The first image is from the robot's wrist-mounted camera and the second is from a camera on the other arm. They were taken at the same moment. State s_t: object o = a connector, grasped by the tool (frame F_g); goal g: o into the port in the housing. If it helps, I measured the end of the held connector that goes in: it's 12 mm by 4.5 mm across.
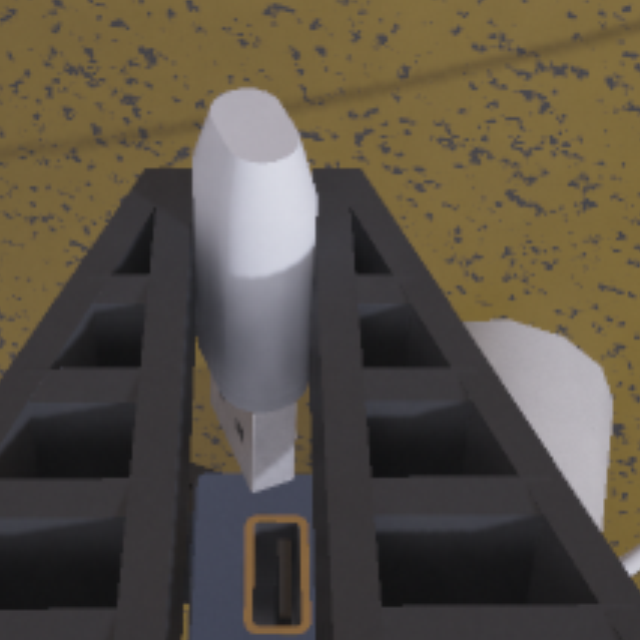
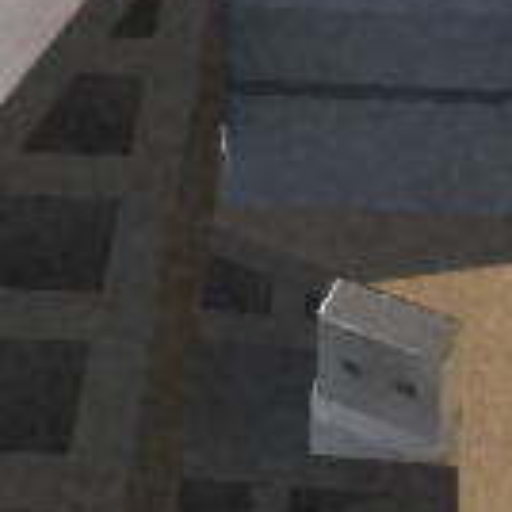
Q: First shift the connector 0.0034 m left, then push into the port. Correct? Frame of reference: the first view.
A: No. That move goes the wrong way. Turn the connector 21 degrees clockwise, as seen from its tail end. Shift the connector 0.0034 m right. Then push it straight in.
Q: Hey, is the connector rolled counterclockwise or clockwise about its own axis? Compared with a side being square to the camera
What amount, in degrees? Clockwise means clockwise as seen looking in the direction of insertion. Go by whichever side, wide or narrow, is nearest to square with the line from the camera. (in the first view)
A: Counterclockwise, 21 degrees
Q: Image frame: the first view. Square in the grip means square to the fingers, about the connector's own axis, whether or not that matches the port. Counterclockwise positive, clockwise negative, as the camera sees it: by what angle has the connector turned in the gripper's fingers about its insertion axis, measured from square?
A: 21°
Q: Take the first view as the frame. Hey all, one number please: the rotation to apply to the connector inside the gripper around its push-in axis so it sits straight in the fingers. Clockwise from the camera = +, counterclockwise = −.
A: 21°
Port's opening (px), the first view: x=277, y=572
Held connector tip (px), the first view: x=251, y=440
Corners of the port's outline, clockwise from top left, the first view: x=253, y=522, x=299, y=522, x=301, y=626, x=252, y=626
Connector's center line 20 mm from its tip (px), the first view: x=252, y=300
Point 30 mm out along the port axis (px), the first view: x=288, y=387
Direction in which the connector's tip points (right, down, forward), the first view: [-0.03, 0.82, 0.57]
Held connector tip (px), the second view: x=390, y=318
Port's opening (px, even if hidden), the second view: x=398, y=119
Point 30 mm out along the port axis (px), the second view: x=389, y=339
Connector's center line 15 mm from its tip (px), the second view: x=386, y=420
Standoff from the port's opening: 0.0220 m
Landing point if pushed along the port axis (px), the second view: x=397, y=152
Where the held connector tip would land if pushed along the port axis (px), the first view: x=245, y=572
